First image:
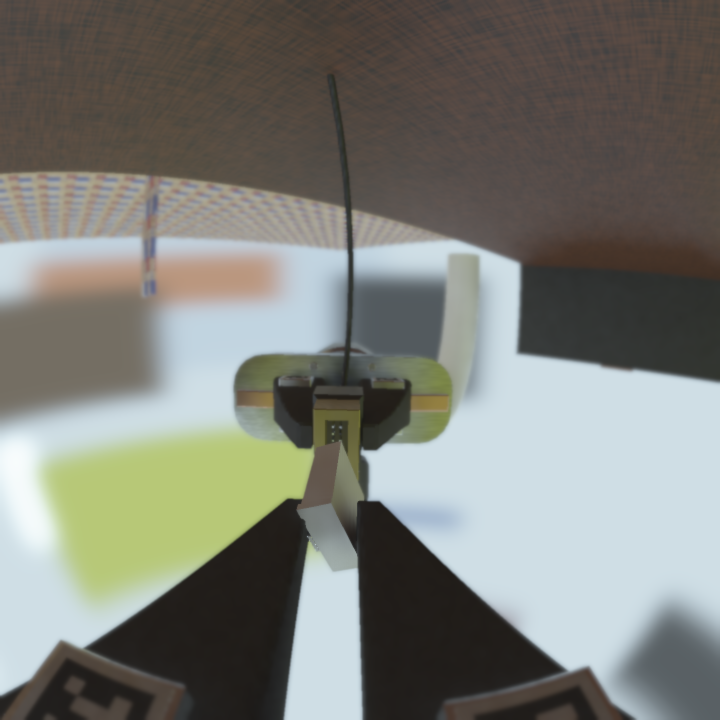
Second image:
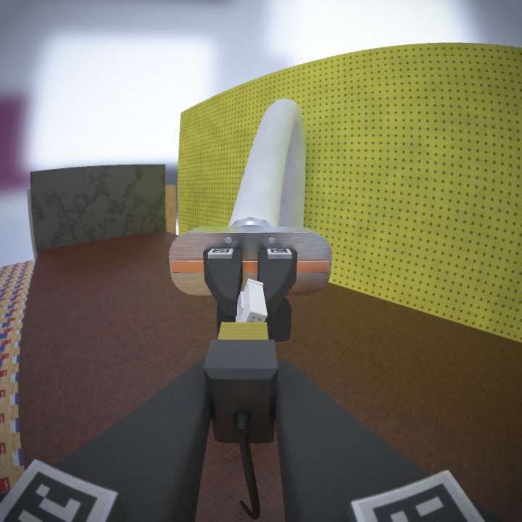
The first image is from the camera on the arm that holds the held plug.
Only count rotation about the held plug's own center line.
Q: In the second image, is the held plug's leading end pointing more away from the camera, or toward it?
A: toward
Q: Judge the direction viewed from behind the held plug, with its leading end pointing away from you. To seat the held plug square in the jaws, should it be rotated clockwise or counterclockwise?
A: clockwise
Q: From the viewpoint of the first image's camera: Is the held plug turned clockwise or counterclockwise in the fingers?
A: counterclockwise
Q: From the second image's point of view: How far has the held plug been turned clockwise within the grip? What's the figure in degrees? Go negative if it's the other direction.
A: +20
